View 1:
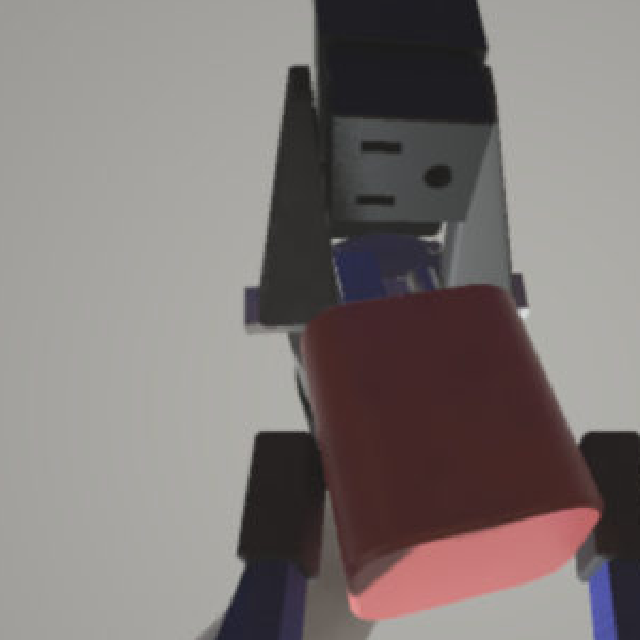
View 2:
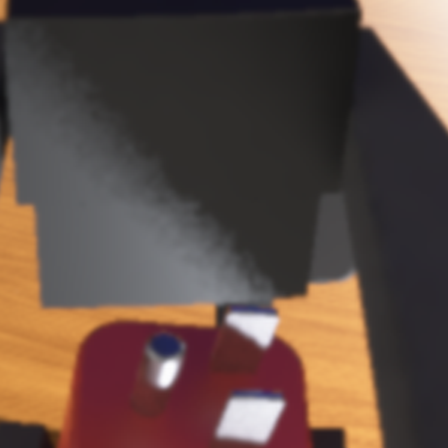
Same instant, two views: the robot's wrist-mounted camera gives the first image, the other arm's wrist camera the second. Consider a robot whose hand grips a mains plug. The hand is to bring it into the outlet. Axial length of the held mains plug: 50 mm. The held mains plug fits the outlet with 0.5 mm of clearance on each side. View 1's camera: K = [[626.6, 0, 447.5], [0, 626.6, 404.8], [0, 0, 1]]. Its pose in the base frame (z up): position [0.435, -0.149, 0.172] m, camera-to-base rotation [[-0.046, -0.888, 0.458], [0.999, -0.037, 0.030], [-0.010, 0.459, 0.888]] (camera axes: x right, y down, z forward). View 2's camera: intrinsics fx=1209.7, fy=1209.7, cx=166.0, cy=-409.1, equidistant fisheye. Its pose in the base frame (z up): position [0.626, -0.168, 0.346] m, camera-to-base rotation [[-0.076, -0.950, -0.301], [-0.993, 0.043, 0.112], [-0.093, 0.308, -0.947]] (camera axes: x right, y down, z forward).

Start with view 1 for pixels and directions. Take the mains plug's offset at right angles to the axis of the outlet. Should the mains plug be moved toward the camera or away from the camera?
away from the camera

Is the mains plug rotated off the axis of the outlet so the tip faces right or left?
left

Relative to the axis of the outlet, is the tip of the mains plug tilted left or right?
left

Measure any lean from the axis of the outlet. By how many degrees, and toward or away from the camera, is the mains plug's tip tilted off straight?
7 degrees, away from the camera.

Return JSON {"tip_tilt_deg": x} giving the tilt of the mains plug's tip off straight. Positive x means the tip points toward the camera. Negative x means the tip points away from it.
{"tip_tilt_deg": -7}
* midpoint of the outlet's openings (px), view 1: x=407, y=175
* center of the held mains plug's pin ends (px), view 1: x=385, y=278
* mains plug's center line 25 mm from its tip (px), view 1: x=423, y=402
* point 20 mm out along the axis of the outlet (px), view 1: x=419, y=264
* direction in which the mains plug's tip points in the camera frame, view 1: [-0.27, -0.82, 0.51]
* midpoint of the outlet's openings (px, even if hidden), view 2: x=166, y=226
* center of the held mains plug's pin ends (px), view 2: x=214, y=349
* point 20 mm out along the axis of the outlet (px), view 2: x=163, y=337
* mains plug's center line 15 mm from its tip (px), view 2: x=194, y=404
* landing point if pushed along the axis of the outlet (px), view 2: x=222, y=223
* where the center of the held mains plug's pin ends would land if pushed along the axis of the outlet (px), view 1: x=373, y=174

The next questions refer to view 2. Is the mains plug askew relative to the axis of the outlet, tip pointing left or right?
right

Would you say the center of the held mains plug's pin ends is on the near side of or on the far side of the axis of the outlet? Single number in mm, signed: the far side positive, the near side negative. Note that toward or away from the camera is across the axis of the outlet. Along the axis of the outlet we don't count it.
0.8

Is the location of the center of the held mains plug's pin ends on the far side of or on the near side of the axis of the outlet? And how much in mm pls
0.8 mm to the far side
